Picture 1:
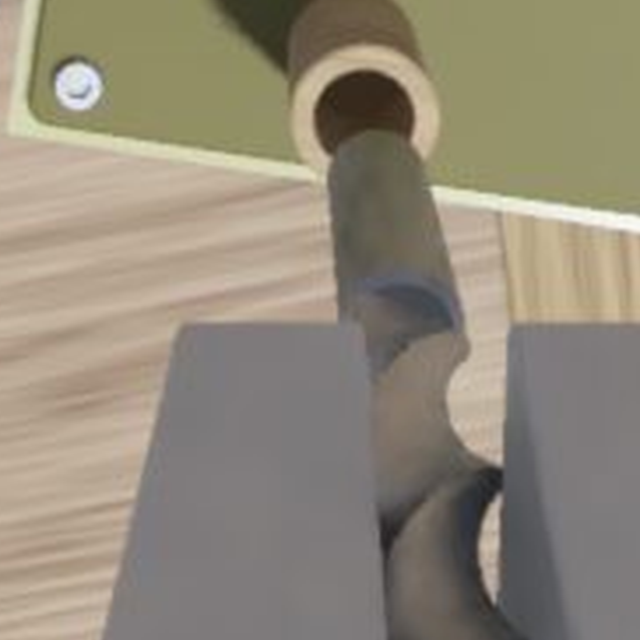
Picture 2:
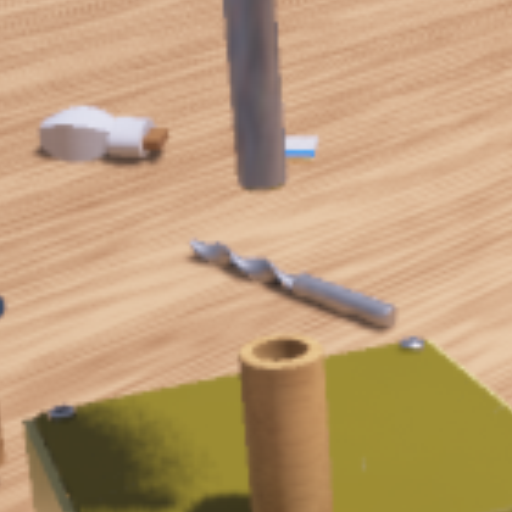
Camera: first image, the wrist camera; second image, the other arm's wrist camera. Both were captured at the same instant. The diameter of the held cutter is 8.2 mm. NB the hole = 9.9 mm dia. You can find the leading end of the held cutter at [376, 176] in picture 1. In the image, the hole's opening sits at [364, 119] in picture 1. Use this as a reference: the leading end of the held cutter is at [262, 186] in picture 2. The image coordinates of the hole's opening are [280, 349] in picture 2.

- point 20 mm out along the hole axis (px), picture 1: [372, 173]
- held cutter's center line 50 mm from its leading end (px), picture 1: [413, 395]
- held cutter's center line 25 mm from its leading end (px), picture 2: [251, 31]
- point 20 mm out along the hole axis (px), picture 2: [272, 236]
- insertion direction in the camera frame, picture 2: [0.06, 0.92, 0.38]
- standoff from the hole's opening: 28.2 mm
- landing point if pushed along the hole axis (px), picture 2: [274, 346]
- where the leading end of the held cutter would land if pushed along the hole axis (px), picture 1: [363, 99]
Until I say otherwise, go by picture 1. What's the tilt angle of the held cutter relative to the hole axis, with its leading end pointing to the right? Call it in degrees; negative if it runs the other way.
0
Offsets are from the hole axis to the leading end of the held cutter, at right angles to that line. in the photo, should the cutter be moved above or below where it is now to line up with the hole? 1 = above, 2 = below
2
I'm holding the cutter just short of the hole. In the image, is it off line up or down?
up
